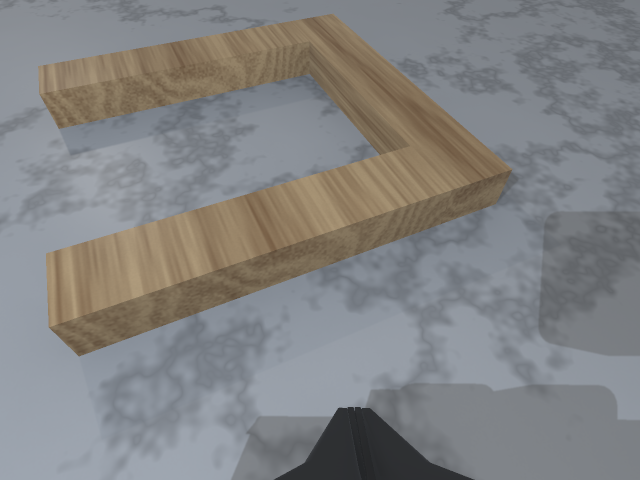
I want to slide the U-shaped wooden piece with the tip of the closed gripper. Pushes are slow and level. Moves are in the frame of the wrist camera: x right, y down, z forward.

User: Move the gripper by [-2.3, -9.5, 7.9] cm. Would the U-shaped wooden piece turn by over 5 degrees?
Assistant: No
